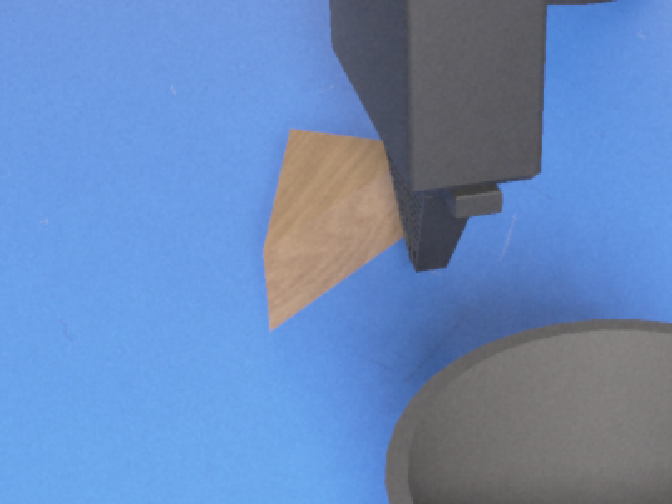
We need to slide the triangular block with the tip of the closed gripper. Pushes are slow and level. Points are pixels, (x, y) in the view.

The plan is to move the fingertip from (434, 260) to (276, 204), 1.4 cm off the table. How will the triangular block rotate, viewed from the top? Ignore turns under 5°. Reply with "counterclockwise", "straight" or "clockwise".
clockwise
